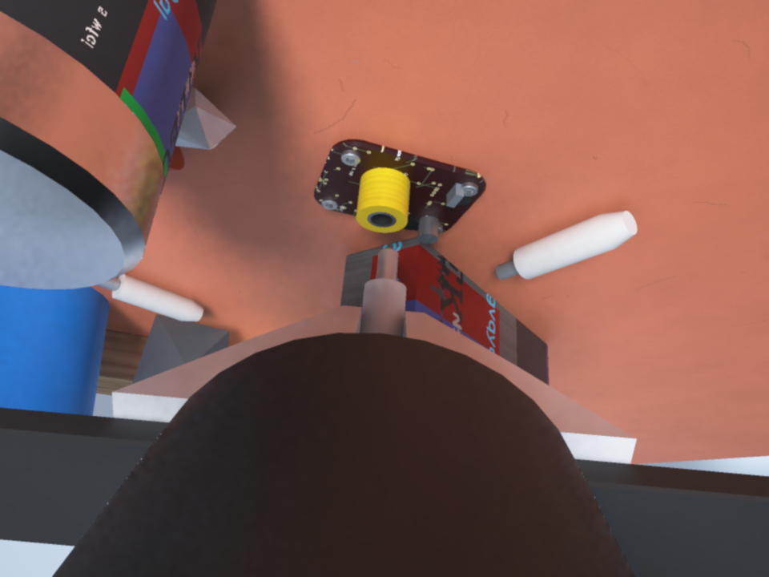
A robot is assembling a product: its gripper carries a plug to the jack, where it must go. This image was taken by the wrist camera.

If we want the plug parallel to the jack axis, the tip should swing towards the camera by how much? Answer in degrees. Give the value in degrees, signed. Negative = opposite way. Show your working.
Tip at (388, 250)
20 mm back along its center line: (382, 319)
If it were straight, that would be at (382, 319)
The difference has a component of 0.0 px further from the camera
At about 1.38 px/mm, that's 0.0 / 1.38 = 0.0 mm
Its back end leans asin(0.0 / 20) = 0° that way
Final answer: 0
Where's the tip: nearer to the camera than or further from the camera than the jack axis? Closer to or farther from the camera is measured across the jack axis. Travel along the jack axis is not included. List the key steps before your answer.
Tip at (388, 250), jack at (381, 219)
Gap along the axis ≈ 7.6 mm
Pushed straight in, it lands at (390, 226)
Its miss has a component of 6.2 px further from the camera
Scale that way ≈ 1.86 px/mm
Offset = 6.2 / 1.86 = 3.3 mm
Final answer: further
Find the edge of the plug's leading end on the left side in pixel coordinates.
(381, 250)
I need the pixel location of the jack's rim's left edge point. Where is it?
(370, 218)
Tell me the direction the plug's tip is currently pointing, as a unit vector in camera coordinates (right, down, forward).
[0.08, -0.91, 0.41]
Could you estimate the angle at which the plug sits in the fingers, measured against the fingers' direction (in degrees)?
49 deg
